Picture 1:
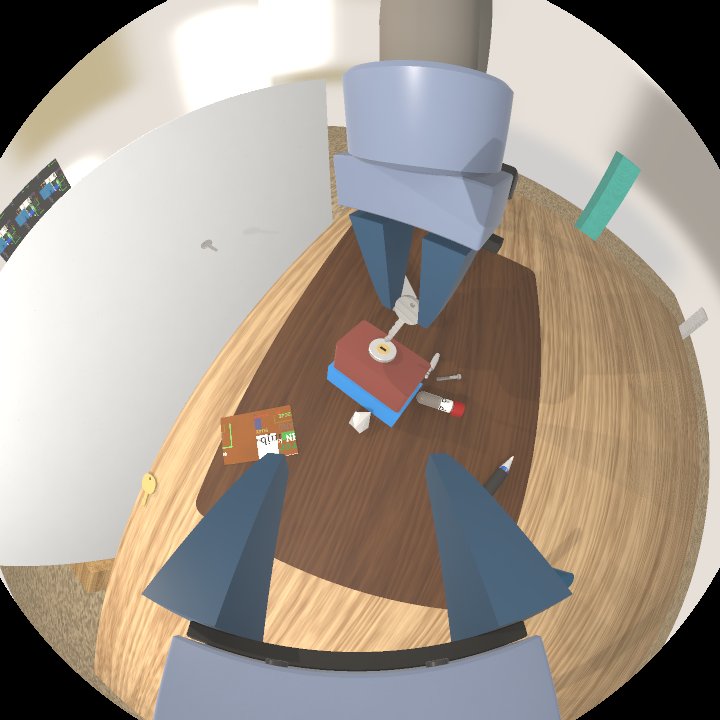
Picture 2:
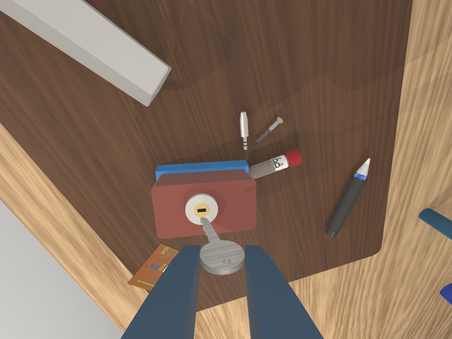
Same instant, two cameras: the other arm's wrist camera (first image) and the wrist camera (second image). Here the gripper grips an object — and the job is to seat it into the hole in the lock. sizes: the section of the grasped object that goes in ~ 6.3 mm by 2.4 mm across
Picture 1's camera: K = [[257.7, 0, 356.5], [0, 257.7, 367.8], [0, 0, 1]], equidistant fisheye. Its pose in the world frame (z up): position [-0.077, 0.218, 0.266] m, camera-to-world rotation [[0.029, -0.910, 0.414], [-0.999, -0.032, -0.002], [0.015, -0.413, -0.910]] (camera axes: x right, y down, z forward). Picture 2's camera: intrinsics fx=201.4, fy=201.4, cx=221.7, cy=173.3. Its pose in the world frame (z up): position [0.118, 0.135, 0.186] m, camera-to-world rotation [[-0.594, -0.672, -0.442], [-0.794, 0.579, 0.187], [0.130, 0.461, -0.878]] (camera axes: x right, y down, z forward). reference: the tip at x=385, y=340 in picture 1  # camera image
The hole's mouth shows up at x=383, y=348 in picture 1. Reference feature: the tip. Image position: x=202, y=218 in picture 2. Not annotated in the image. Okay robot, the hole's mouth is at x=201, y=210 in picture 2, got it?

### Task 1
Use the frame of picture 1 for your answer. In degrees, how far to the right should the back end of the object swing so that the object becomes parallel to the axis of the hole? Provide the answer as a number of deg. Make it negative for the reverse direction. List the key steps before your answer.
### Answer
Tip at x=385, y=340
50 mm back along its center line: x=412, y=305
If it were straight, that would be at x=401, y=297
The difference has a component of 13.2 px to the right
At about 1.35 px/mm, that's 13.2 / 1.35 = 9.8 mm
Its back end leans asin(9.8 / 50) = 11° that way, so its tip points to the left
=> -11

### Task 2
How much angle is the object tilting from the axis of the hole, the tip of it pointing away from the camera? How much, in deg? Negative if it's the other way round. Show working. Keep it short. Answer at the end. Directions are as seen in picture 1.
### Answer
Tip at x=385, y=340
50 mm back along its center line: x=412, y=305
If it were straight, that would be at x=401, y=297
The difference has a component of 2.4 px nearer to the camera
At about 0.8 px/mm, that's 2.4 / 0.8 = 3.0 mm
Its back end leans asin(3.0 / 50) = 3° that way, so its tip points further from the camera
=> +3

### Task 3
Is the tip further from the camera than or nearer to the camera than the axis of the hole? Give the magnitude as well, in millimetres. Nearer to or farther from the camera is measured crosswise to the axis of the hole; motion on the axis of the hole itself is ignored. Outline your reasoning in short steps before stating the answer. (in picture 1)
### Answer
Picture 1: tip at x=385, y=340, hole at x=383, y=348
Picture 2: tip at x=202, y=218, hole at x=201, y=210
Let g be the gap along the axis, d the offset away from picture 1's camera, and s the offset to the right in picture 1
s ≈ -0.3 mm
In picture 1 it looks 7.8 mm out along the axis: 0.66 g + 0.75 d = 7.8
In picture 2 it looks 6.1 mm out along the axis: 0.43 g - 0.86 d - 0.28 s = 6.1
Solving: g = 12.6 mm, d = -0.7 mm
=> 0.7 mm nearer

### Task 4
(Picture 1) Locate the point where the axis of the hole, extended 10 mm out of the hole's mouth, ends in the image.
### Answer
x=385, y=341

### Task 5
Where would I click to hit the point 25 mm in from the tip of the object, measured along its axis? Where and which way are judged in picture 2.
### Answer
x=211, y=236

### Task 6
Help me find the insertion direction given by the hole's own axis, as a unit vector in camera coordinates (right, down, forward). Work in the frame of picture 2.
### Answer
[-0.13, -0.26, 0.96]

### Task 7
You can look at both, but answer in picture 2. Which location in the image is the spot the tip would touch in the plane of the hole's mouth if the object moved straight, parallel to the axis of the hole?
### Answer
x=201, y=211

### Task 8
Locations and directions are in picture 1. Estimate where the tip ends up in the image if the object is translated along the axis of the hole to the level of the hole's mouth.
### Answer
x=382, y=349
